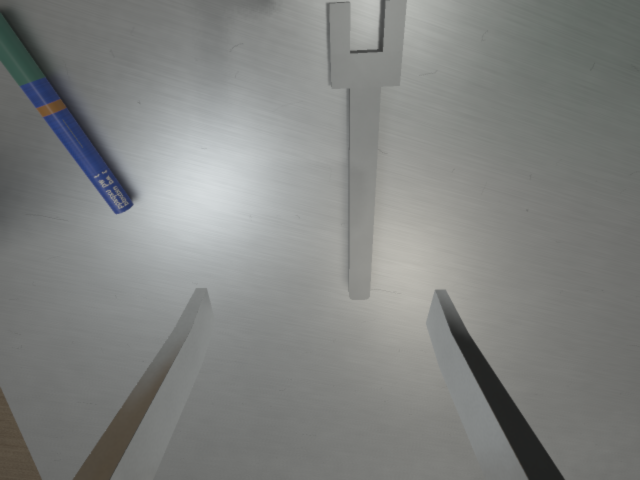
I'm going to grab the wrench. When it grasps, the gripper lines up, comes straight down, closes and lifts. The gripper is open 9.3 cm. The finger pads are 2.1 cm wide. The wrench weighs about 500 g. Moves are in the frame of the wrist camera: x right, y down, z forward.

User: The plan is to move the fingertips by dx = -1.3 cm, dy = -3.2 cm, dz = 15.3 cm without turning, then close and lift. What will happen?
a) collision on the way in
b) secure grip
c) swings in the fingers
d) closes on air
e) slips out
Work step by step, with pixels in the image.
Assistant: Open fingertips: [251, 234] and [359, 235]
Their height above the table: 0.6 cm
Way in: a finger hits the wrench at [366, 229].
Answer: a
